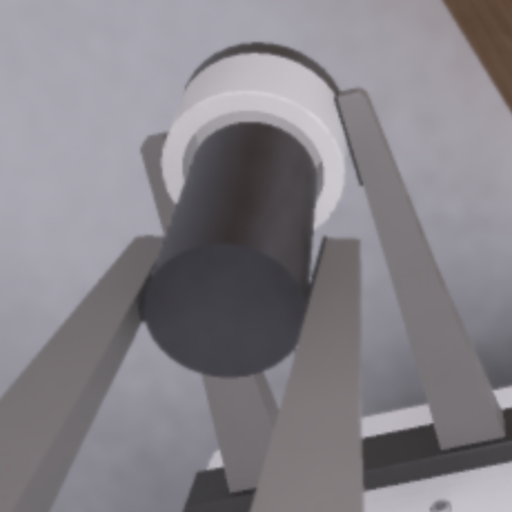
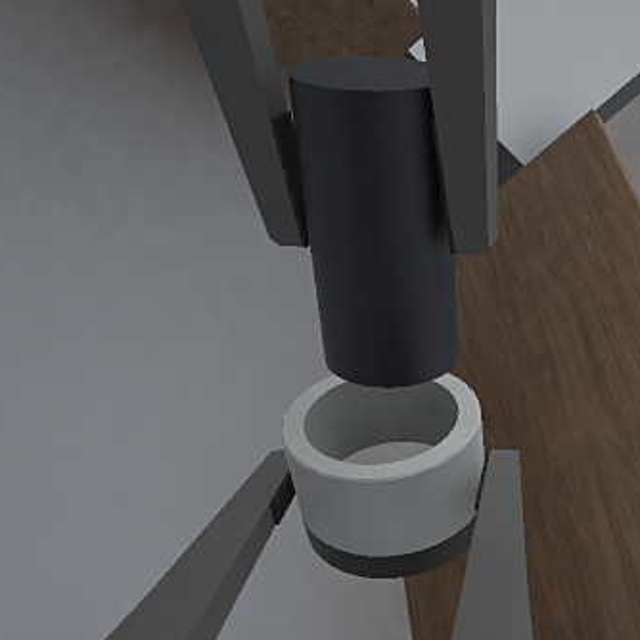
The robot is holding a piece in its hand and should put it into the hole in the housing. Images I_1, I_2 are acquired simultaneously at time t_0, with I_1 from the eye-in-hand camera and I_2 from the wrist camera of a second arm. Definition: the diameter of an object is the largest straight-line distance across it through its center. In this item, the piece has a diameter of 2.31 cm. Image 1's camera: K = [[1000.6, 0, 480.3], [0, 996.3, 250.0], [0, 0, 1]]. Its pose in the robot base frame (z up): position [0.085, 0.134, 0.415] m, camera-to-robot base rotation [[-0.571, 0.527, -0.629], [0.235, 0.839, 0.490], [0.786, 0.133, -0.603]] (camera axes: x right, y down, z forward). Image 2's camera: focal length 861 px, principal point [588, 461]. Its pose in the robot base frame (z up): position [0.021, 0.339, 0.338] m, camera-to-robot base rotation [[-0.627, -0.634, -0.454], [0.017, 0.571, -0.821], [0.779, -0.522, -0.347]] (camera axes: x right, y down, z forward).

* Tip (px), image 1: [254, 179]
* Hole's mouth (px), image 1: [254, 173]
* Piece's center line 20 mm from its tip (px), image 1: [243, 230]
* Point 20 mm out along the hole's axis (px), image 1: [242, 228]
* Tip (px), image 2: [393, 354]
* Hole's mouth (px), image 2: [382, 415]
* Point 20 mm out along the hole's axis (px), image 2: [365, 318]
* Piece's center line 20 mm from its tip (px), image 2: [384, 244]
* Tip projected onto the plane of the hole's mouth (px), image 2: [400, 402]
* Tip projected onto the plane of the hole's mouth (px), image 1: [259, 152]

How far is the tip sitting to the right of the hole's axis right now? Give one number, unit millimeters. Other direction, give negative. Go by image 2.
3.6

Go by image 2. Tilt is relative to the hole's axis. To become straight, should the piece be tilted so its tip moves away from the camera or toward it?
It should be tilted so its tip moves away from the camera.

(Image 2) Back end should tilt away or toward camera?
toward

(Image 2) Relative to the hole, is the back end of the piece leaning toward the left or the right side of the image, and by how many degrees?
Toward the right side, 4 degrees

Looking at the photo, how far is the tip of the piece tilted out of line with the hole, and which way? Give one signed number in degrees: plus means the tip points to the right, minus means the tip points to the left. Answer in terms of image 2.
-4°

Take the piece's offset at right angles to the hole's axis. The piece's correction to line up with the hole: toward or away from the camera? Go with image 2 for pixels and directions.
Toward

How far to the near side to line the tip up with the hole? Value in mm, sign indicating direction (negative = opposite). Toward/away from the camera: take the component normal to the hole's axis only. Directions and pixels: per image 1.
-4.8

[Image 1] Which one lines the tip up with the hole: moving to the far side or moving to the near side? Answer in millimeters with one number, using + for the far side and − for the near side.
4.8
